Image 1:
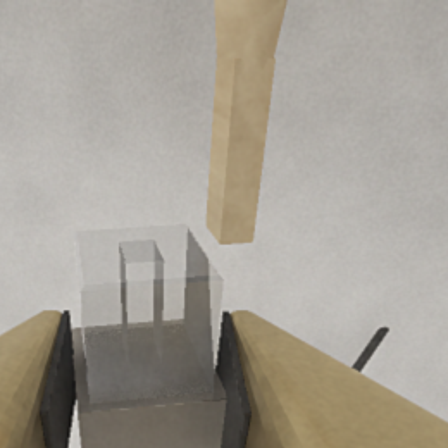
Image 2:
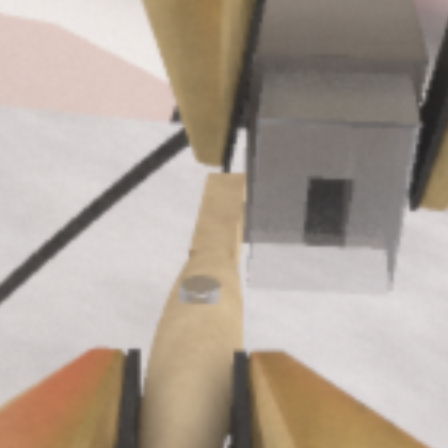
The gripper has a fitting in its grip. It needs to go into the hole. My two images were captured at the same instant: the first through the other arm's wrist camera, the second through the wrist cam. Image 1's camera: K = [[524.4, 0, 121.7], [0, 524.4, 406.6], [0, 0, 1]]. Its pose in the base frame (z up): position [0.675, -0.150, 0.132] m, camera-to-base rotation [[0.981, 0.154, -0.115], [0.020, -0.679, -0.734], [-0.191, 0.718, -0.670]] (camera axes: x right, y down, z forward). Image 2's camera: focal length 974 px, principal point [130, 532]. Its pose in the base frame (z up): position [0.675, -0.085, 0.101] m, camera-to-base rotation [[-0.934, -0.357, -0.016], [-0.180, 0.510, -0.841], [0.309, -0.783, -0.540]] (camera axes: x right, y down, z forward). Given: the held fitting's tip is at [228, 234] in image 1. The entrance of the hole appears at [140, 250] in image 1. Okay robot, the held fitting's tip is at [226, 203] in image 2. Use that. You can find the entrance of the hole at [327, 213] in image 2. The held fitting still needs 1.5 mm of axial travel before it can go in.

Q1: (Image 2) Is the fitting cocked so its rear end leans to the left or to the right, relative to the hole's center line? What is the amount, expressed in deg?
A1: 0°
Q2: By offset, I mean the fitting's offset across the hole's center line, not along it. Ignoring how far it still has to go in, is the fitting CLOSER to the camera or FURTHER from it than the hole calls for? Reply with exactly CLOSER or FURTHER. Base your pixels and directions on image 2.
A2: CLOSER
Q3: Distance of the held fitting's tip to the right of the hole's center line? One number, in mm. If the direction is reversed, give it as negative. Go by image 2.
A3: -9.5
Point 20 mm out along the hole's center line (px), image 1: [138, 28]
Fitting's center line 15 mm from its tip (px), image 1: [243, 71]
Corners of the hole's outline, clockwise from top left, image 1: [118, 241], [154, 239], [164, 260], [125, 263]
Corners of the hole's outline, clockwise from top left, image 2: [309, 177], [354, 179], [345, 247], [301, 245]
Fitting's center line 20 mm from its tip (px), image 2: [206, 308]
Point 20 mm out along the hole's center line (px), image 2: [327, 318]
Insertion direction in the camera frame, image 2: [0.15, -0.66, 0.74]
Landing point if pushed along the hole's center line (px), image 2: [227, 197]
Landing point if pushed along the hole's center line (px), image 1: [227, 248]
